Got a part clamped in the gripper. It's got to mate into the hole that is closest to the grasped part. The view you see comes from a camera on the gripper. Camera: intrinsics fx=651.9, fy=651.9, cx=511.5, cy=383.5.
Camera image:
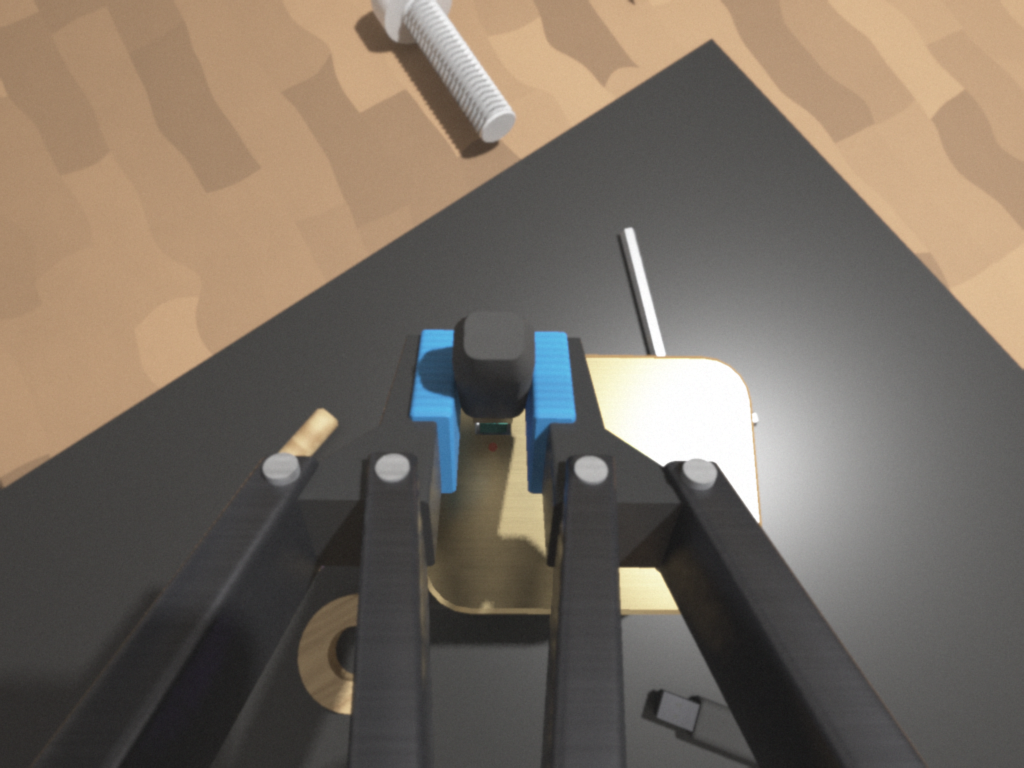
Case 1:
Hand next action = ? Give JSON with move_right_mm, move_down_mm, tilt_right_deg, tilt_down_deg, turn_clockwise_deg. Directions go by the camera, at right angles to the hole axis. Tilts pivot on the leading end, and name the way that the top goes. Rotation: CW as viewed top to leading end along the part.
{"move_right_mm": 0.0, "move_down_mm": 0.0, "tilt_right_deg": 0, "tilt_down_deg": 0, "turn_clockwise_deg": 0}

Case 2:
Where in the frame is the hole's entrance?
x=493, y=418

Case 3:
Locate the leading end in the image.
x=493, y=406

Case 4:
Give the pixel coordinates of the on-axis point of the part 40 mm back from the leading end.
x=494, y=346

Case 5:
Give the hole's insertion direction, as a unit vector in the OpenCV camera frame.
[-0.02, 0.25, 0.97]

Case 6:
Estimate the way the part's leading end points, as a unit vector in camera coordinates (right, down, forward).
[-0.03, 0.25, 0.97]

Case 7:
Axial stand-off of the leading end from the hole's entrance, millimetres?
Hard to tell from nearly end-on: about 8 to 23 mm. A look from the side would help.

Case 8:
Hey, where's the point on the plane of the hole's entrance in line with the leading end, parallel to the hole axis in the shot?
x=493, y=418

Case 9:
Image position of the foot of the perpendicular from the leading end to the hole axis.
x=493, y=406
